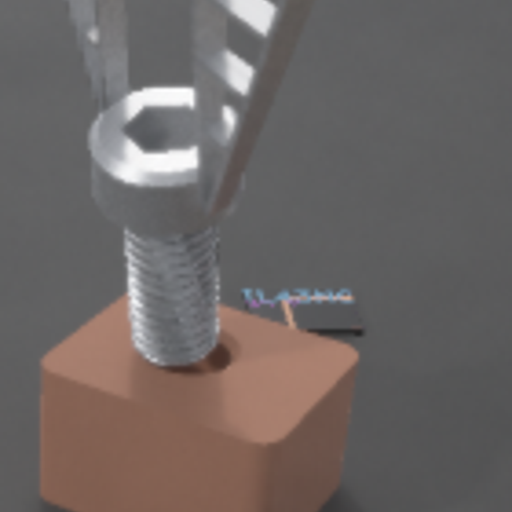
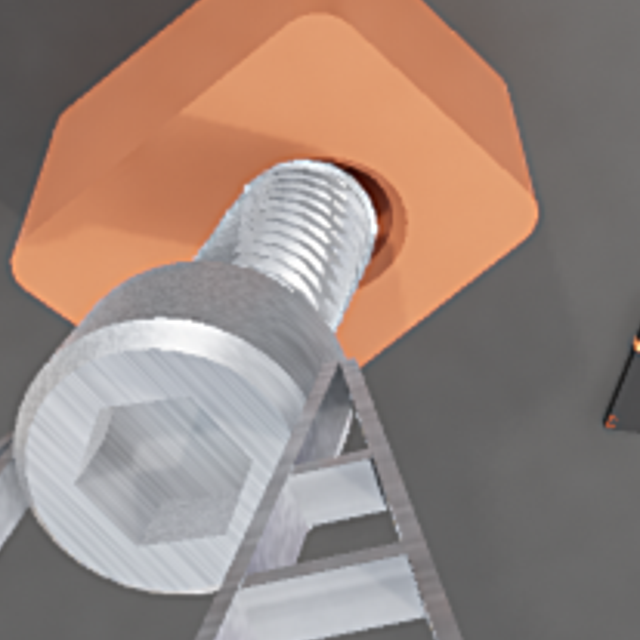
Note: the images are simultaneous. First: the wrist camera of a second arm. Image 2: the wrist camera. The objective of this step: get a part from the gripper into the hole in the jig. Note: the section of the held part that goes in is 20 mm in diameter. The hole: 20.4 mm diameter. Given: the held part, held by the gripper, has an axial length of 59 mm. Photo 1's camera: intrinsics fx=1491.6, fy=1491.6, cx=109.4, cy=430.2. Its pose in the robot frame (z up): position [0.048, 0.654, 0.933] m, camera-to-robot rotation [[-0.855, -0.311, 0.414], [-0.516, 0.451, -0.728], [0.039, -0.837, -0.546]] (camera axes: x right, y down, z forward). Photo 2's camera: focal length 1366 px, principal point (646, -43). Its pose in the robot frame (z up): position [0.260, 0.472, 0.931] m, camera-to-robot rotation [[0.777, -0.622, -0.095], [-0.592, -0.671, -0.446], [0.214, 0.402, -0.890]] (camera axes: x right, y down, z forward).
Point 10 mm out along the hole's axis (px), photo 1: (191, 309)
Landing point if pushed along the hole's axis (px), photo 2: (308, 206)
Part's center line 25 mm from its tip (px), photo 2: (258, 308)
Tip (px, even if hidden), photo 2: (308, 222)
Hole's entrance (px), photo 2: (321, 229)
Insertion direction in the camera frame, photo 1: [-0.04, 0.84, 0.55]
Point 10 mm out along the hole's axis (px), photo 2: (321, 271)
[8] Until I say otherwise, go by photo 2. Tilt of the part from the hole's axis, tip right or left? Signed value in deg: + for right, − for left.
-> 13.2
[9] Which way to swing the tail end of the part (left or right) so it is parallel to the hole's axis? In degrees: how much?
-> 13.2° right
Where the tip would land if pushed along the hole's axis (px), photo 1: (174, 353)
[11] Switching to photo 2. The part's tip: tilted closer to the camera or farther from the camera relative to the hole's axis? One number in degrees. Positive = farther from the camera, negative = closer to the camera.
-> 10.1
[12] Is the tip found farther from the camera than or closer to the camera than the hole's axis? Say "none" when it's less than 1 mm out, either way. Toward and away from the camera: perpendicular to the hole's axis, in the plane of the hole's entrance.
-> Closer
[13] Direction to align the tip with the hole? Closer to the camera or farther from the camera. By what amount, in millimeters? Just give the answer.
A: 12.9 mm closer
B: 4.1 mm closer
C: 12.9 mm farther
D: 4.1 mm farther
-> D
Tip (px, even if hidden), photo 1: (175, 337)
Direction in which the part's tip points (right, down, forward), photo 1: [0.06, 0.66, 0.75]
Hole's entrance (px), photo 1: (188, 347)
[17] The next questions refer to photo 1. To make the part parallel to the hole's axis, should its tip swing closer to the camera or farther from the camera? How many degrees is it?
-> 15.9° closer
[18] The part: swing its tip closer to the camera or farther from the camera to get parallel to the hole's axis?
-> Closer
